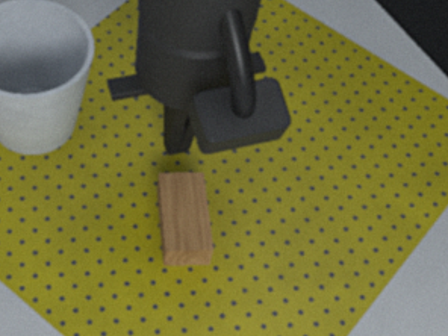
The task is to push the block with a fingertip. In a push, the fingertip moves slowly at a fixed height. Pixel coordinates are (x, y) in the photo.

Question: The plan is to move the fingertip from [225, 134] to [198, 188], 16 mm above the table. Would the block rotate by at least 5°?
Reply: No

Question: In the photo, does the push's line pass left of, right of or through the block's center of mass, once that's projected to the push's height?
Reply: Through it

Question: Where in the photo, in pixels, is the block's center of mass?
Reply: [183, 218]

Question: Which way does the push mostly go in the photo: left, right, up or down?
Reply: down
